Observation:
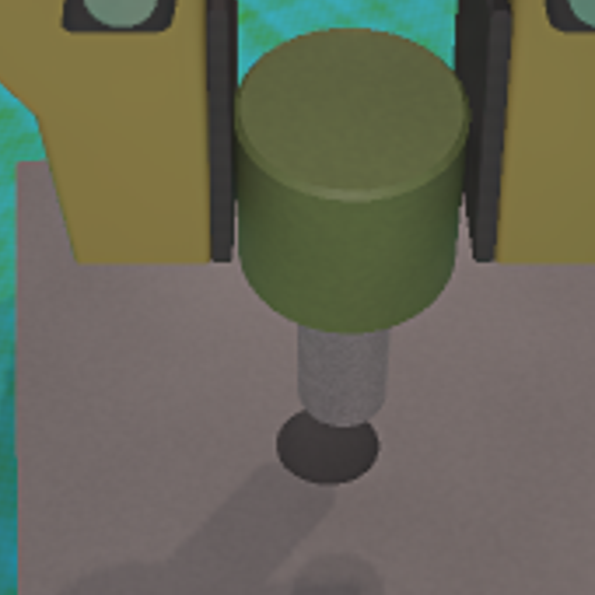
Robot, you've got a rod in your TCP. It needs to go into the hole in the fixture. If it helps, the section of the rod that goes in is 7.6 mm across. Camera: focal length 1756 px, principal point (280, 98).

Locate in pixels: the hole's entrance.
(327, 444)
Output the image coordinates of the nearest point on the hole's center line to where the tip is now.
(328, 387)
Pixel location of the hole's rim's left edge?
(275, 442)
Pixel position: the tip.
(342, 392)
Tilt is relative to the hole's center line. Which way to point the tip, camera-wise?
Toward the camera.
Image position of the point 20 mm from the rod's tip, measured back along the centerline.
(347, 244)
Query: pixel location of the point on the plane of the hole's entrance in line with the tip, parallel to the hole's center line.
(340, 448)
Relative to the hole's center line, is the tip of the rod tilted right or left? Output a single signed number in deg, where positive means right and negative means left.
0
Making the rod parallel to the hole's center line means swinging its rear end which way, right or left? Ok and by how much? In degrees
0°
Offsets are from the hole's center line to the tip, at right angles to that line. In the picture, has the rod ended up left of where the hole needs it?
No
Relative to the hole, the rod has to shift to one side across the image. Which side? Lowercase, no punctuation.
left
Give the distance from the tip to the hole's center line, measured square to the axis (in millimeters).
1.2
